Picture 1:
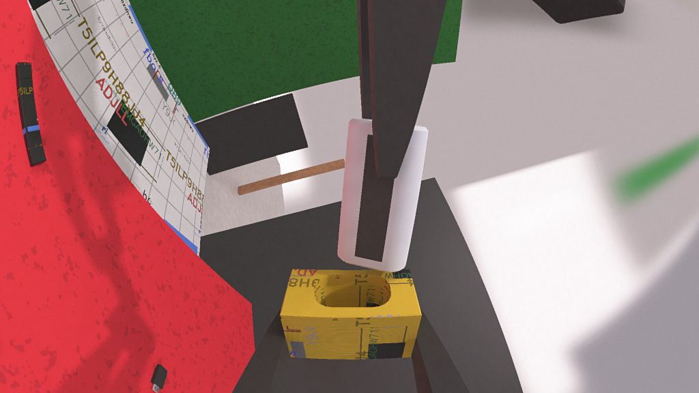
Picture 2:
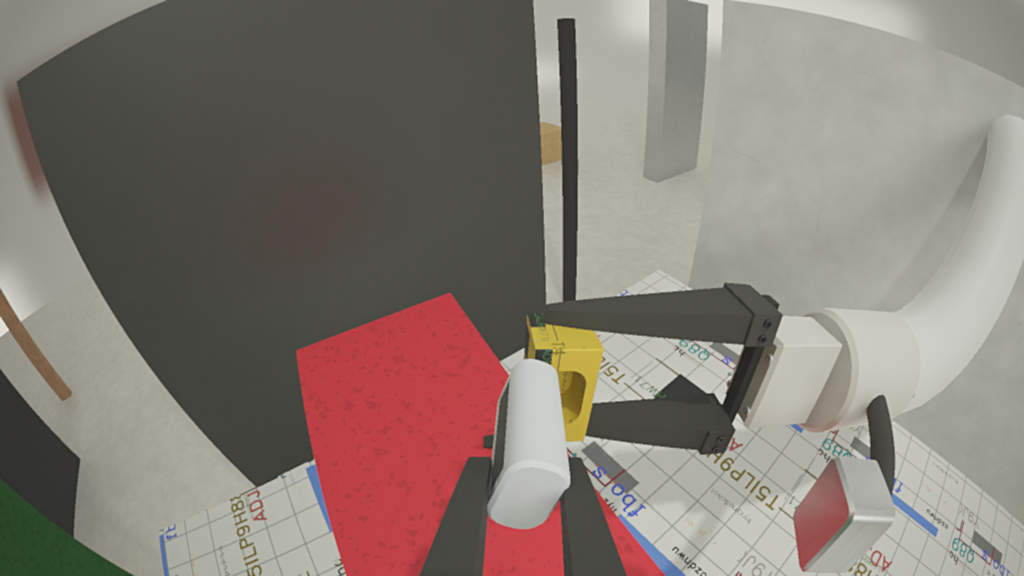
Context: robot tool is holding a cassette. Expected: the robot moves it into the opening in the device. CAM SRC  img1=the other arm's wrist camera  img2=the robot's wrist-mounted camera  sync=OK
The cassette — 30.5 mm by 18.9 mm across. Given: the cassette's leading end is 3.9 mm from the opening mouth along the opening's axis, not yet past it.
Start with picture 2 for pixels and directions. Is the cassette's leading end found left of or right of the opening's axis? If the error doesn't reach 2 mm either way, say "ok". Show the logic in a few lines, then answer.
Tip at x=527, y=390, opening at x=561, y=399
Gap along the axis ≈ 3.9 mm
Pushed straight in, it lands at x=526, y=384
Its miss has a component of 31.0 px left
Scale that way ≈ 2.37 px/mm
Offset = 31.0 / 2.37 = 13.1 mm
=> Left
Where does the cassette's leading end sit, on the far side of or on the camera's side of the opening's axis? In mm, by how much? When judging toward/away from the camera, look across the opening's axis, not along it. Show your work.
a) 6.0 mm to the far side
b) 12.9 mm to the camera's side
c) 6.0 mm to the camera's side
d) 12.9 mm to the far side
Picture 2: tip at x=527, y=390, opening at x=561, y=399
Picture 1: tip at x=371, y=259, opening at x=352, y=290
Let g be the gap along the axis, d the offset away from picture 2's camera, and s the offset to the right in picture 2
s ≈ -13.0 mm
In picture 2 it looks -7.4 mm out along the axis: 0.67 g + 0.74 d + 0.04 s = -7.4
In picture 1 it looks 13.9 mm out along the axis: 0.73 g - 0.19 d - 0.66 s = 13.9
Solving: g = 3.9 mm, d = -12.9 mm
=> b
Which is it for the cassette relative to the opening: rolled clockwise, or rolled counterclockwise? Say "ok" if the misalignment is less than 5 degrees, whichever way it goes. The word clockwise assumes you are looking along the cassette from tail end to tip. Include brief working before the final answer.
Across its tip, its midline runs from x=508, y=384 to x=545, y=396
Matched to the opening, that would run from x=507, y=389 to x=547, y=391
So it's rolled about 17° clockwise
=> Clockwise
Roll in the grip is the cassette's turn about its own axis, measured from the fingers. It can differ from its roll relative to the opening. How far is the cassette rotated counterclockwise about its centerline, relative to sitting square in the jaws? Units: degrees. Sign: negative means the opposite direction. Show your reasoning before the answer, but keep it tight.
Across its tip, its midline runs from x=508, y=384 to x=545, y=396
Square in the fingers, that would run from x=507, y=390 to x=547, y=390
So it's rolled about 21° clockwise
=> -21
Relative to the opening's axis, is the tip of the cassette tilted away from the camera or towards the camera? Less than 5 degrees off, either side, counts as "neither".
Away
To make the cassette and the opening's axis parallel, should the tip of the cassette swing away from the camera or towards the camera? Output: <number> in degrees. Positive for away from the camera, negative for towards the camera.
-7
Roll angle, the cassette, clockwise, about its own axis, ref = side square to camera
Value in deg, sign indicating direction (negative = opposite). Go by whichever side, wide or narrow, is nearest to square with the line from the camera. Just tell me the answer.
22
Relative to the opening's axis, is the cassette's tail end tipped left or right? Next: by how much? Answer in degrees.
Left, 5 degrees
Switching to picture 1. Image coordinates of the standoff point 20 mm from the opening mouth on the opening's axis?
x=352, y=250
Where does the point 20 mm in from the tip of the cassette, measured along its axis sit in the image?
x=377, y=217
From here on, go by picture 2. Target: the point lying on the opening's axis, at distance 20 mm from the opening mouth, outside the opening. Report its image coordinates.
x=570, y=432
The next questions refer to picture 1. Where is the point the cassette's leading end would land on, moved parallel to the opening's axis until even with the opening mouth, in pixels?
x=371, y=265
